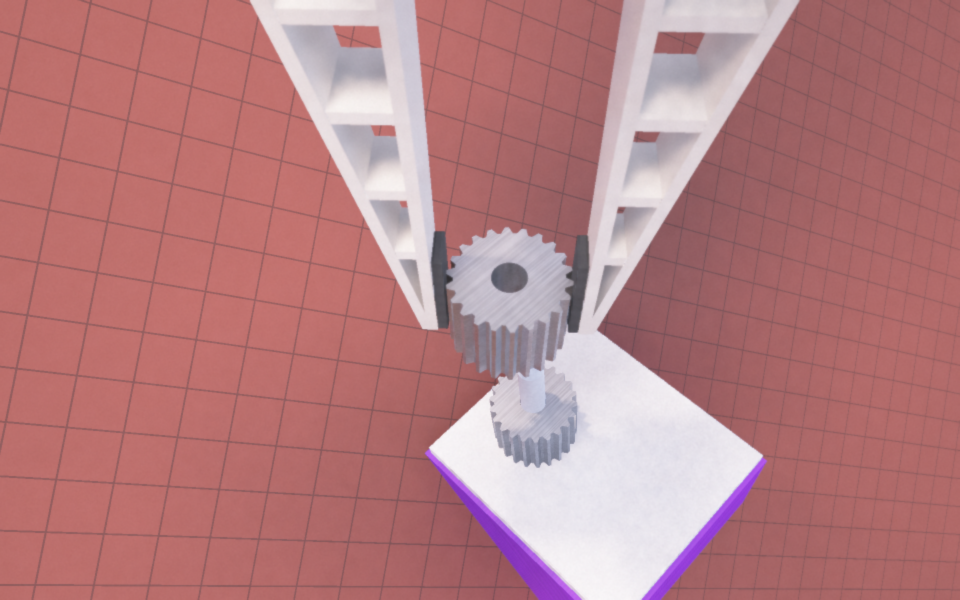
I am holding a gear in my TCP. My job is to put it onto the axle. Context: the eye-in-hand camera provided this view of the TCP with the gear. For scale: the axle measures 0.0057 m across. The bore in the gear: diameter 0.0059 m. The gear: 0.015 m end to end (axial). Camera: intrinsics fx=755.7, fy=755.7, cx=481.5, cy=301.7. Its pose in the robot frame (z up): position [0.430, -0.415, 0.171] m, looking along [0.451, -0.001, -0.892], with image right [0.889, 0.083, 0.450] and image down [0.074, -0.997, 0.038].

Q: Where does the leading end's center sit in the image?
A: [507, 328]
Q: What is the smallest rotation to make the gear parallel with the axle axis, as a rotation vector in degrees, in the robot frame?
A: [-1, -4, 2]
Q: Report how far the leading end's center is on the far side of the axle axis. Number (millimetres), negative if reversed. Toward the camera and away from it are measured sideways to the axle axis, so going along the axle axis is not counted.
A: -7.1
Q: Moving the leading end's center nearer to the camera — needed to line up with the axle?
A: no
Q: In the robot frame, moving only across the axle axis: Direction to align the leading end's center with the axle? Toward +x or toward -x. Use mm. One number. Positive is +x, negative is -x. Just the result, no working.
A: 3.9
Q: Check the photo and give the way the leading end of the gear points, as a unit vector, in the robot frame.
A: [0.43, -0.55, -0.72]
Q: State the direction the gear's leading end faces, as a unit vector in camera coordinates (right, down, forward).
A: [0.01, 0.55, 0.84]
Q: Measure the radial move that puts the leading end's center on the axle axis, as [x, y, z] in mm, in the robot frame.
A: [3.9, 6.4, -2.3]
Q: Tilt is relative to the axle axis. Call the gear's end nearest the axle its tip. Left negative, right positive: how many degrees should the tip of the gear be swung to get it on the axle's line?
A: 5°
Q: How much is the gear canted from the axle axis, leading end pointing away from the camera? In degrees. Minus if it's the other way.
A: 0
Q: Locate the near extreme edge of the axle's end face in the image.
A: [531, 374]
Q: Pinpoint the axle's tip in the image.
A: [530, 366]
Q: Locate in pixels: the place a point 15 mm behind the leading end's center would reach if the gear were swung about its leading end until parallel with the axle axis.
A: [501, 278]
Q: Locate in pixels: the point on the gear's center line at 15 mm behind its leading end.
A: [509, 278]
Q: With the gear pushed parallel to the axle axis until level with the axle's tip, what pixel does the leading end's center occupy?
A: [516, 399]
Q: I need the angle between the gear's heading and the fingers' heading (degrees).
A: 0 deg
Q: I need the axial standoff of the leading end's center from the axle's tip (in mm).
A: 27.4 mm
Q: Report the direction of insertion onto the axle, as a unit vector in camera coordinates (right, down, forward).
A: [0.09, 0.55, 0.83]
